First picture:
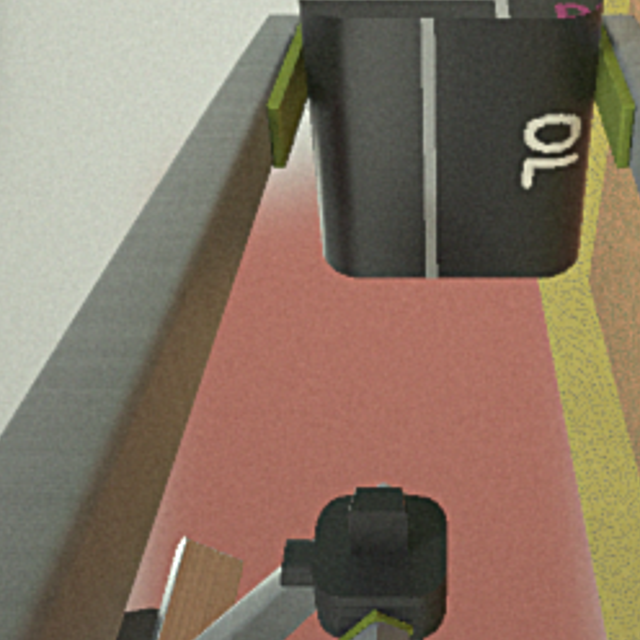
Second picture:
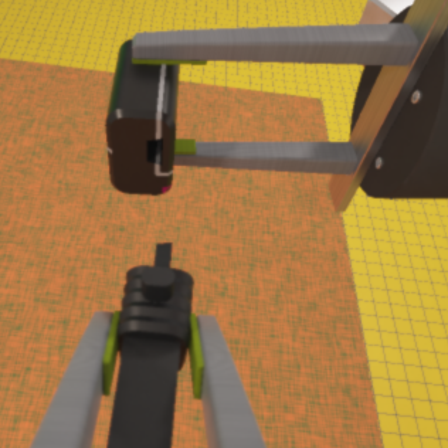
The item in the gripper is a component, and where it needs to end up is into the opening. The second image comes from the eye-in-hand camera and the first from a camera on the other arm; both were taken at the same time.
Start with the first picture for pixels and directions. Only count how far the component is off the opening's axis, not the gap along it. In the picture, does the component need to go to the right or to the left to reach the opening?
It needs to go to the right.
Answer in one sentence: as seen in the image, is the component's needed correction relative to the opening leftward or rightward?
Its needed correction is rightward.
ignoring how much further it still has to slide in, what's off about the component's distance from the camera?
it's too close
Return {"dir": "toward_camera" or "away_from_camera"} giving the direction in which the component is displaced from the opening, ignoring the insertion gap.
{"dir": "toward_camera"}
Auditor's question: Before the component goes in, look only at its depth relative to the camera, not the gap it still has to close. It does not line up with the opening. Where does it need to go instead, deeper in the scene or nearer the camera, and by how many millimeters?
Deeper in the scene, 5.7 mm
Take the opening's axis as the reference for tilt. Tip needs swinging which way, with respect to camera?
Away from the camera.
